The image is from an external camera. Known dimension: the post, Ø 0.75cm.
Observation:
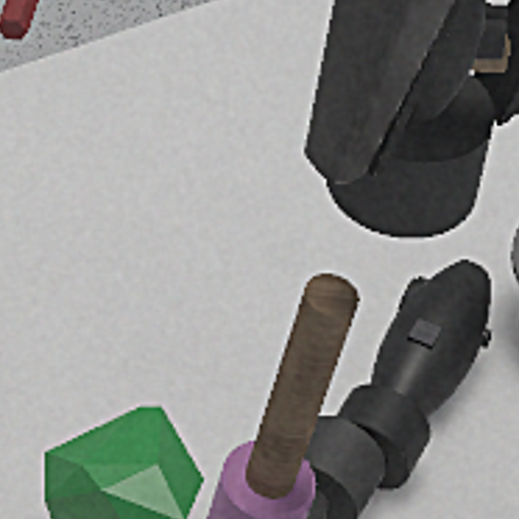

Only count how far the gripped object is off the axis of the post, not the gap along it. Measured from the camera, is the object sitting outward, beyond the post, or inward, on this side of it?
Outward

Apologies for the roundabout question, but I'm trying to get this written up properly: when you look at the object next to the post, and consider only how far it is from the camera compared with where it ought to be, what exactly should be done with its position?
Move it closer to the camera

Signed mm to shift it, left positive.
4 mm

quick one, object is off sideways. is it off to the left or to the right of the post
to the right

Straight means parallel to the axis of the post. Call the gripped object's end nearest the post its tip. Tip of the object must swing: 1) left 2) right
1

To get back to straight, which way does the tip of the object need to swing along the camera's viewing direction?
Toward the camera

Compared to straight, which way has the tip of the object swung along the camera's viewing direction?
Away from the camera

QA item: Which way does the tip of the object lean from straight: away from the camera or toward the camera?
The tip leans 2.6° away from the camera.
